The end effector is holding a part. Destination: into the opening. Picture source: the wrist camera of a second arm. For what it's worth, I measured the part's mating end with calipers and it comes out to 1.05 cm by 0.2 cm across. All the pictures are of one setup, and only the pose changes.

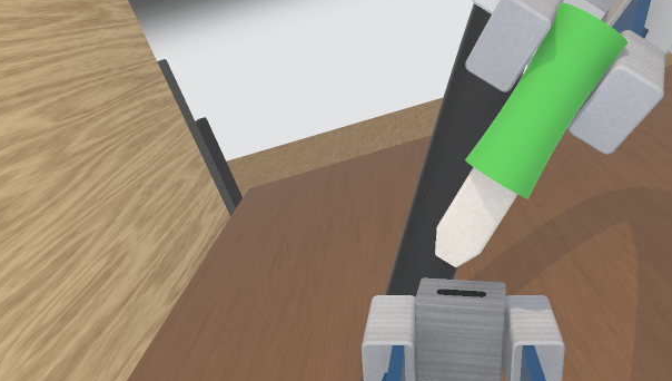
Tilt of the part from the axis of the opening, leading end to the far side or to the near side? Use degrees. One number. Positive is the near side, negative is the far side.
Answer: 12
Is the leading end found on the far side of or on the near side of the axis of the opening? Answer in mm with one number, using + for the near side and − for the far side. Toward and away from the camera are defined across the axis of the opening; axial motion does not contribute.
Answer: 0.6
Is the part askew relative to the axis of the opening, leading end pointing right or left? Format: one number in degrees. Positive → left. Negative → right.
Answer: 31
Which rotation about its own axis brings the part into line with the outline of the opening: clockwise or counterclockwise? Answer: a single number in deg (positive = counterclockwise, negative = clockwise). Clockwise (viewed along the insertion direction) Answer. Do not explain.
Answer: 3
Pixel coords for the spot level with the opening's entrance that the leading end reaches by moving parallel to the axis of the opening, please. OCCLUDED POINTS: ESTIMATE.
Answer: x=445, y=294
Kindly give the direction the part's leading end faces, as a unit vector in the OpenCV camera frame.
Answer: [-0.51, 0.84, 0.17]
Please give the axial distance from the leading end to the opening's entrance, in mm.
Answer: 8.2 mm

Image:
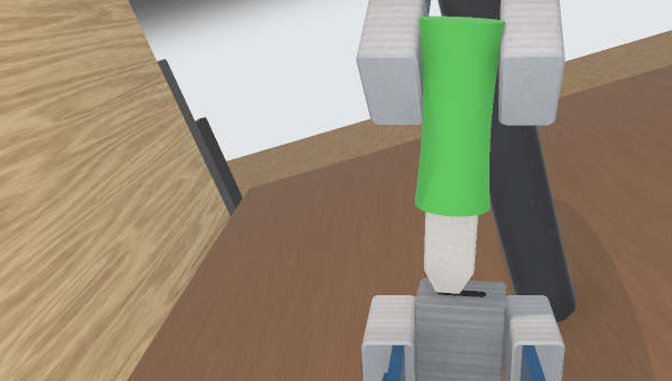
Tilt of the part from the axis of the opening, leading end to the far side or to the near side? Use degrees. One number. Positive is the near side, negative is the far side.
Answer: 0
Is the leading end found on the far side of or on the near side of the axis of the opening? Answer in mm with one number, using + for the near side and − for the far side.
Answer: 1.5
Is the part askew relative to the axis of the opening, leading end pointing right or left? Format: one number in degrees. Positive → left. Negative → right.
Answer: 3
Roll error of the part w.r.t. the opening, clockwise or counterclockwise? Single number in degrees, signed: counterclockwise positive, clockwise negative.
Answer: 2
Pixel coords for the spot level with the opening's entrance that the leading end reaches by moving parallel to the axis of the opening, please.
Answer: x=447, y=296
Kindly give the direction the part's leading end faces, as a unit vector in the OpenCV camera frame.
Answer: [-0.04, 0.92, 0.39]
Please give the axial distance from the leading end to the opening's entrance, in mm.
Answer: 1.3 mm

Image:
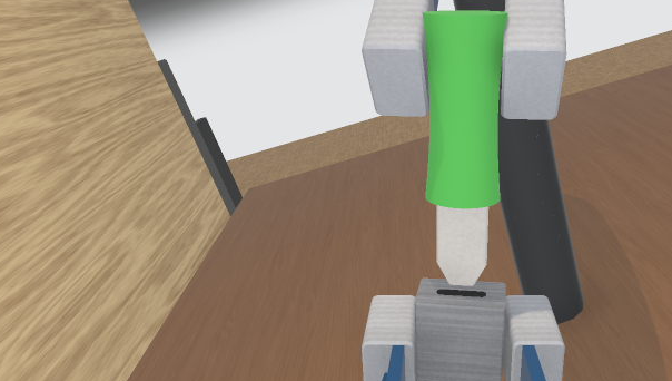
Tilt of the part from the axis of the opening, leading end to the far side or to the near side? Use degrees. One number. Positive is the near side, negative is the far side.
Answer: 0
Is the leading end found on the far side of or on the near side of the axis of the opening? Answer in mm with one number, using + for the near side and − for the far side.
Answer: 0.0
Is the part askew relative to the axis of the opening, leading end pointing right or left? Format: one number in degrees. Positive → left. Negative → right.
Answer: 0
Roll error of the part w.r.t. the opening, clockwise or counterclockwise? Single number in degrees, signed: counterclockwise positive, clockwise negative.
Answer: 0
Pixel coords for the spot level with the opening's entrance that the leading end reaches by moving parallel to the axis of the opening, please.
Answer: x=461, y=293
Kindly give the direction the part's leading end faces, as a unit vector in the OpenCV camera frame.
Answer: [0.00, 0.92, 0.39]
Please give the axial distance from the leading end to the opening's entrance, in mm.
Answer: 2.2 mm

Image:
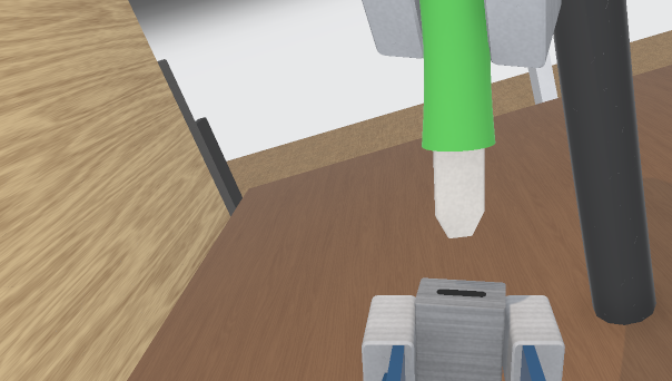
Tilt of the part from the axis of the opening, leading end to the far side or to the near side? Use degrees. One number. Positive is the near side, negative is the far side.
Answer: 3
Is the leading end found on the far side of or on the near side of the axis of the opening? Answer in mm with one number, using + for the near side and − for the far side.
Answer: -3.2
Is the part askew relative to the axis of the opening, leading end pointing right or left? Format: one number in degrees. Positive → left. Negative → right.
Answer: -2
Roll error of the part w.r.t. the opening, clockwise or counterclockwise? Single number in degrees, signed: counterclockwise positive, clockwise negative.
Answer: 19
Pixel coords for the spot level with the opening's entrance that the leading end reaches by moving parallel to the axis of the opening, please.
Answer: x=459, y=284
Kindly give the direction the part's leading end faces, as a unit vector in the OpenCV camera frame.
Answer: [0.03, 0.94, 0.34]
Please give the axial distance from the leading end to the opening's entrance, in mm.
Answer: 12.0 mm

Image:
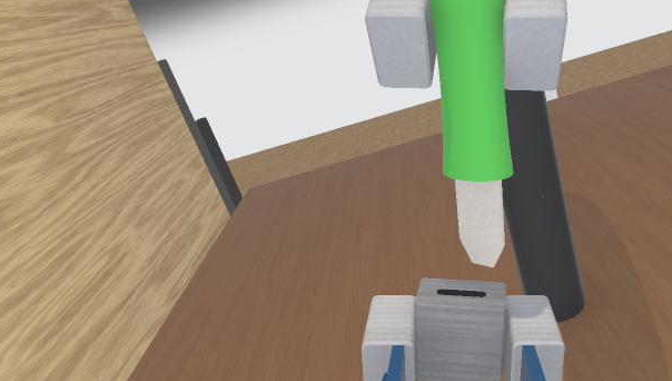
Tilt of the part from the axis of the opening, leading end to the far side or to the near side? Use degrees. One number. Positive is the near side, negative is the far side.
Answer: 3
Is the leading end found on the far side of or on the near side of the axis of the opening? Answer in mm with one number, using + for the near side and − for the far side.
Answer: 0.3
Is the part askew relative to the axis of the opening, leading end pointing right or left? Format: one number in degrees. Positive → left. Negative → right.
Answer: -5
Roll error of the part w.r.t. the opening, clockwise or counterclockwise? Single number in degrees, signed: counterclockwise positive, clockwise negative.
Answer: -28
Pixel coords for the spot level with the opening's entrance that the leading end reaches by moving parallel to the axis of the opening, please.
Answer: x=482, y=294
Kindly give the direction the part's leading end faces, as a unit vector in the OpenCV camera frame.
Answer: [0.09, 0.94, 0.33]
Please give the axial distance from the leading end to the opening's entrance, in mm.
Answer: 7.4 mm
